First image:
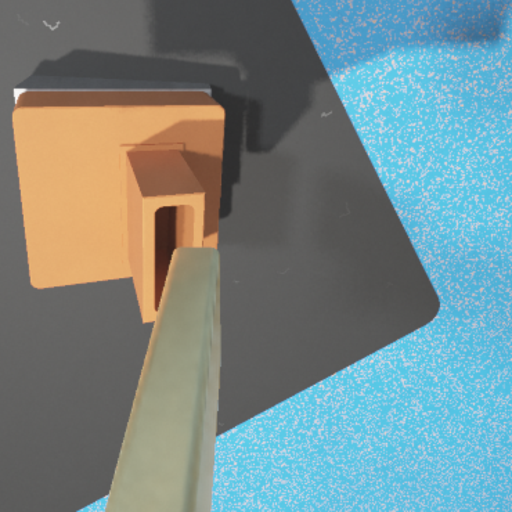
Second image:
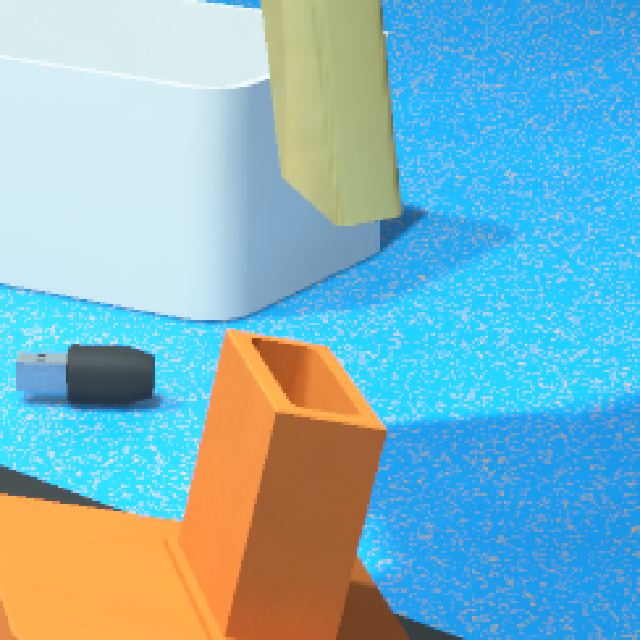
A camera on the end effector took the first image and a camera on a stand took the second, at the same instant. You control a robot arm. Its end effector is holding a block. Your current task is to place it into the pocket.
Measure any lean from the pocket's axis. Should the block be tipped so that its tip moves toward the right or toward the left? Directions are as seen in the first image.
Its tip should move toward the left.
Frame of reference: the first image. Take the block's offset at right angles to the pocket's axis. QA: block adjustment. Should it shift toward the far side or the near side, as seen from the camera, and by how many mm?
Far side, 3.4 mm
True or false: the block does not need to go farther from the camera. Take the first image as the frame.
False
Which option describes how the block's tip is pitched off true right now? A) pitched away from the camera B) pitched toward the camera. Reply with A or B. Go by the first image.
A
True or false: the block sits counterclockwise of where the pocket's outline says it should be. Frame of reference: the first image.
True.
